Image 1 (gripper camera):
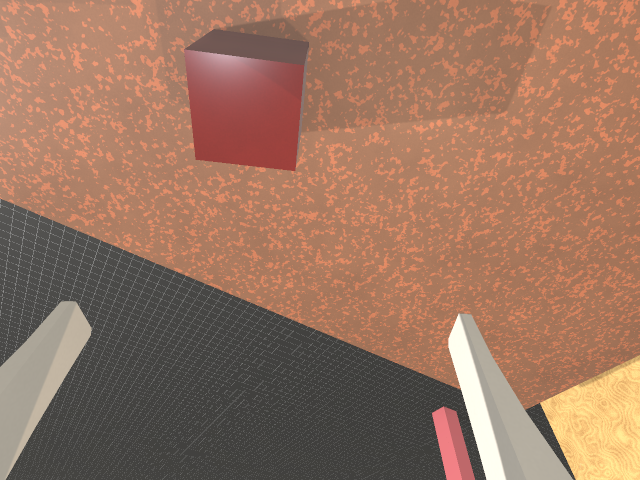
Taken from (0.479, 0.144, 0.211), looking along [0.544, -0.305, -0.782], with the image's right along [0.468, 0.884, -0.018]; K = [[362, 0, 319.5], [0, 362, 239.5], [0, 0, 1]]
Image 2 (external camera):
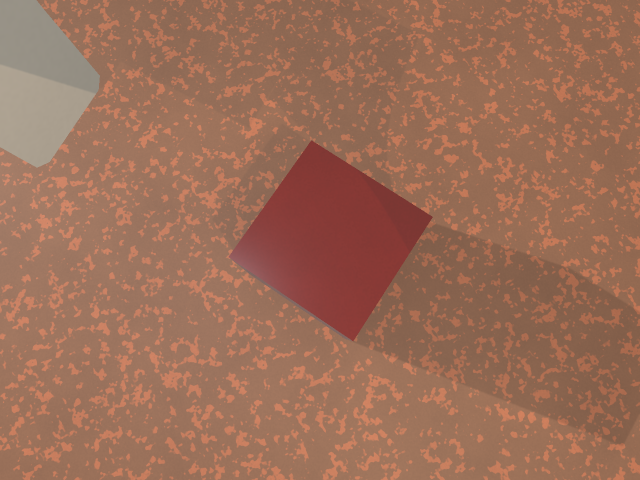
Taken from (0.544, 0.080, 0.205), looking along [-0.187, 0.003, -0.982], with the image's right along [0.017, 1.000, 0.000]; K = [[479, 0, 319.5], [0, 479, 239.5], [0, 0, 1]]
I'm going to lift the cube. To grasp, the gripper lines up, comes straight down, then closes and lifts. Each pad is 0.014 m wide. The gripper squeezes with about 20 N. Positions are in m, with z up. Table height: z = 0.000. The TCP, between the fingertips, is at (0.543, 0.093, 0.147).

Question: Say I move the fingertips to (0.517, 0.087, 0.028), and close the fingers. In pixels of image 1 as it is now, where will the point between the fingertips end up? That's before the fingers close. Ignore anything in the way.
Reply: (261, 105)

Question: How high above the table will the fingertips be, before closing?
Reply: 0.028 m

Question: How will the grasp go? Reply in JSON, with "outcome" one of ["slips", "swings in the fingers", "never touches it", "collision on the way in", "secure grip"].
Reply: {"outcome": "secure grip"}

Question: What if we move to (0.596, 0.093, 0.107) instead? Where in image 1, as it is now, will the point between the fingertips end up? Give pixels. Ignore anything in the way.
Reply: (346, 318)

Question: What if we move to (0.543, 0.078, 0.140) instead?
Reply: (230, 317)

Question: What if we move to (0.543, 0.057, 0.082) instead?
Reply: (220, 227)

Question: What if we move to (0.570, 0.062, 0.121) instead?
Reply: (249, 331)

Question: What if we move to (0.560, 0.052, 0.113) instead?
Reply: (219, 309)

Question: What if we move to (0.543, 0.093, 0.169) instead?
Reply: (256, 400)

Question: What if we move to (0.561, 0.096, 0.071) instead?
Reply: (317, 211)

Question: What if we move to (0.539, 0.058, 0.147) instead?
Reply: (164, 348)
